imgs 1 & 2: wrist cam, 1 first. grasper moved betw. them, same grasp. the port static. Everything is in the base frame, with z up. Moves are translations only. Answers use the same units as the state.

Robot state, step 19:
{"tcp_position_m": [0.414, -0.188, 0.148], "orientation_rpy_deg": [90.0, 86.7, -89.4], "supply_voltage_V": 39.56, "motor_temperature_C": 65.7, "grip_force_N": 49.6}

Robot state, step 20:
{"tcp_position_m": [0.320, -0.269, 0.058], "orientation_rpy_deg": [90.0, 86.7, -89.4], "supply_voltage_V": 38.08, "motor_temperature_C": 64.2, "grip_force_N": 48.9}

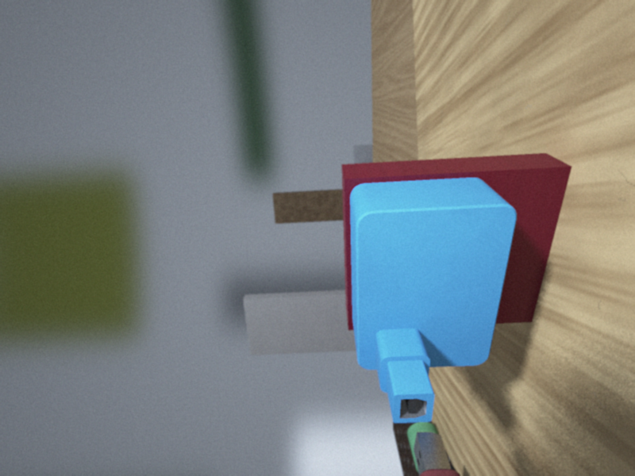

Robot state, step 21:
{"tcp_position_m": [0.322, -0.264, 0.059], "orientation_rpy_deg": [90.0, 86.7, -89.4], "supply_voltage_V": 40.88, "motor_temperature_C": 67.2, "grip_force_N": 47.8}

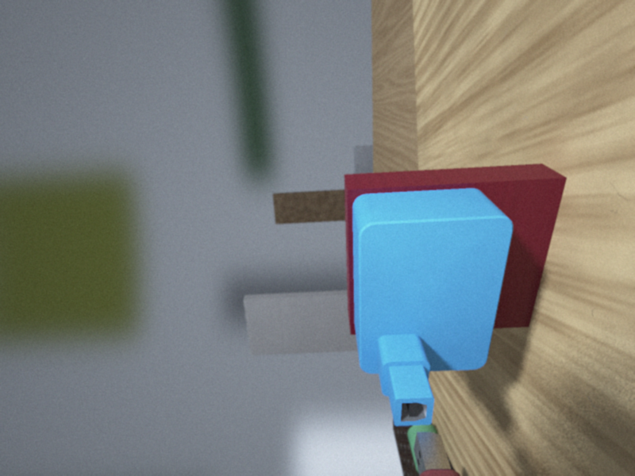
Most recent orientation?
[90.0, 86.7, -89.4]
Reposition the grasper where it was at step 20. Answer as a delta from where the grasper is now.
[-0.002, -0.005, -0.001]
